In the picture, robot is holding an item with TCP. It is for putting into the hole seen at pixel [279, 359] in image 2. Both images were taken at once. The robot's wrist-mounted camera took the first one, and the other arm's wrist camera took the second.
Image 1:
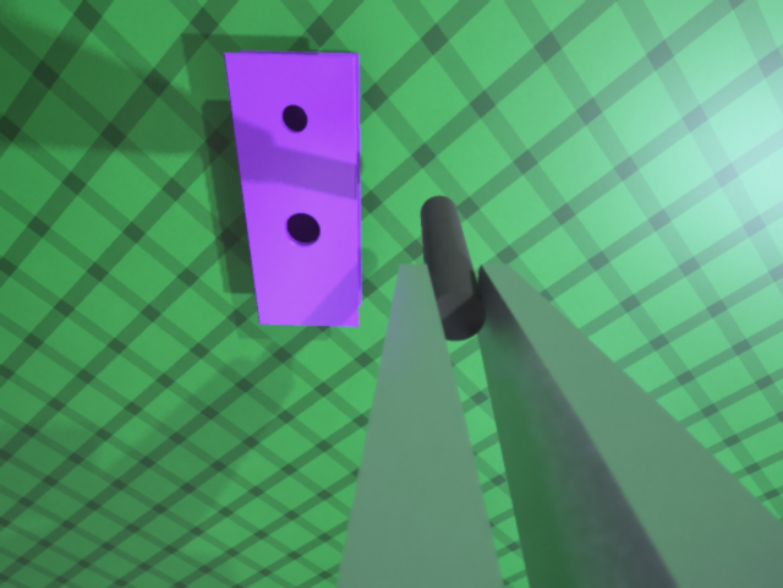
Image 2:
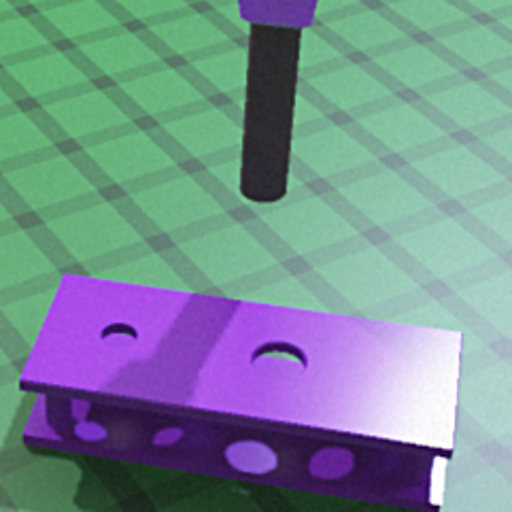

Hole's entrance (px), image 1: (302, 230)
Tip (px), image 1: (438, 213)
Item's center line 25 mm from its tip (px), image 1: (445, 253)
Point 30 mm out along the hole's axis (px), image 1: (279, 278)
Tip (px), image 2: (263, 188)
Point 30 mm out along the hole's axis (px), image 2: (292, 227)
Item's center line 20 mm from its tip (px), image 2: (269, 101)
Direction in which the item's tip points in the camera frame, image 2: [-0.01, 0.72, 0.69]
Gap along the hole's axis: 10.5 mm
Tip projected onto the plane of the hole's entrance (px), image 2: (259, 231)
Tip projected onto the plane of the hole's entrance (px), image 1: (435, 200)

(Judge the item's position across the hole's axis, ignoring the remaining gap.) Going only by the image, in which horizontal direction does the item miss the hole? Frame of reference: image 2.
Leftward

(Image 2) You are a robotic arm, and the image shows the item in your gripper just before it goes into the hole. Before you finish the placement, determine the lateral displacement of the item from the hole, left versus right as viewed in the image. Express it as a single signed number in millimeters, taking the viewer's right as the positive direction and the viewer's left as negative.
-6.0 mm

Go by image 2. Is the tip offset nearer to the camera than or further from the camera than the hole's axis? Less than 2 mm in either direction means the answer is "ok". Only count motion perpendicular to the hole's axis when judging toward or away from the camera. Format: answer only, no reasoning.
Further

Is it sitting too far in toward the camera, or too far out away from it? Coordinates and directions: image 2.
Too far out away from it

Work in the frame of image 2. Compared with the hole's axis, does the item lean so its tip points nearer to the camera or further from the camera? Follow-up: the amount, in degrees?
1° further
